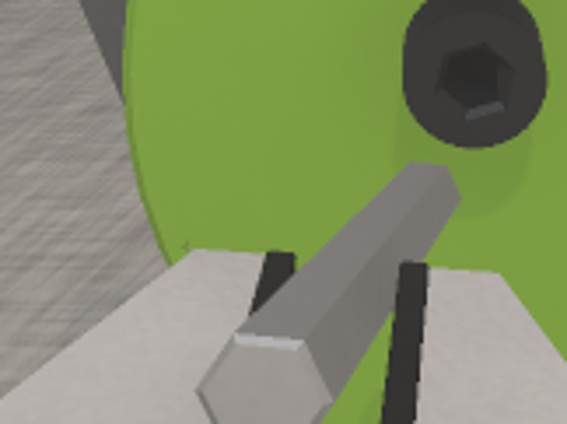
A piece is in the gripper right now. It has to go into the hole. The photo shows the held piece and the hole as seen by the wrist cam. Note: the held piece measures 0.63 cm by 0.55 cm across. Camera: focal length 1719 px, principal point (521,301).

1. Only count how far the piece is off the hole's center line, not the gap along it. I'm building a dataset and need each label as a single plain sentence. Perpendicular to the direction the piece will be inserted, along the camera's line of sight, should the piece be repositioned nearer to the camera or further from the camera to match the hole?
It should be repositioned nearer to the camera.

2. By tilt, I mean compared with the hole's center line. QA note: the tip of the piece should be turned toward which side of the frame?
Left

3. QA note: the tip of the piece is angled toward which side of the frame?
Right

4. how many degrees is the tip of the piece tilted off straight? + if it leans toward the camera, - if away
-18°

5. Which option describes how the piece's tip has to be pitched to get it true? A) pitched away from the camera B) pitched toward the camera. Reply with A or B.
B

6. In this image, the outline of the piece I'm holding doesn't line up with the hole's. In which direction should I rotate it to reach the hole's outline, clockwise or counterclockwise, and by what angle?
Counterclockwise, 21°.

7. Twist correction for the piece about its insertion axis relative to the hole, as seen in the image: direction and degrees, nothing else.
counterclockwise 21°

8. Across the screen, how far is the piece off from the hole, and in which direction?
4.9 mm to the left

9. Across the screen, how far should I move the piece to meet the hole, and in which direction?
4.9 mm to the right

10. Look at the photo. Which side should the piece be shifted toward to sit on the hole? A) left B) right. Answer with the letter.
B
